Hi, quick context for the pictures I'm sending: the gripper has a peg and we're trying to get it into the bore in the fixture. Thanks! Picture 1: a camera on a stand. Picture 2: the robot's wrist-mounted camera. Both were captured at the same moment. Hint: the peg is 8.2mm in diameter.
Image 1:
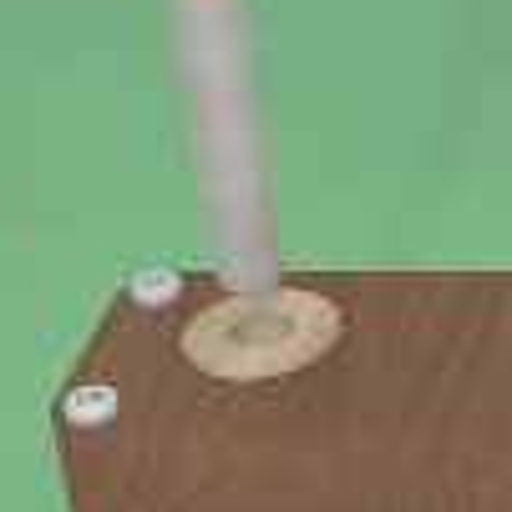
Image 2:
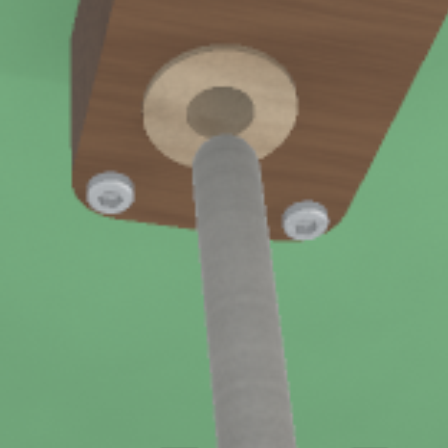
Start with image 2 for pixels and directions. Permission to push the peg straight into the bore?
Yes. It's lined up and straight, so slide it straight in.
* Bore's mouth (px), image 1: (261, 329)
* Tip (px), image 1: (254, 291)
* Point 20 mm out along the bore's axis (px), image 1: (238, 187)
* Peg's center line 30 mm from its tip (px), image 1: (218, 74)
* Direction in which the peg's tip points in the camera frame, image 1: [0.07, 0.89, 0.45]
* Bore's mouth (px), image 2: (220, 113)
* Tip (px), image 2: (223, 145)
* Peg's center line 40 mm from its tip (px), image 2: (253, 417)
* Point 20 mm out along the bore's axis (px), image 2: (232, 234)
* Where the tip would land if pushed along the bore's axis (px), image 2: (220, 114)
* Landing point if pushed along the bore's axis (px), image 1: (260, 329)

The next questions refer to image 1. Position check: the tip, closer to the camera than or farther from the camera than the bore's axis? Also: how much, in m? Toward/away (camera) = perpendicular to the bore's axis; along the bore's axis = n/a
0.0000 m
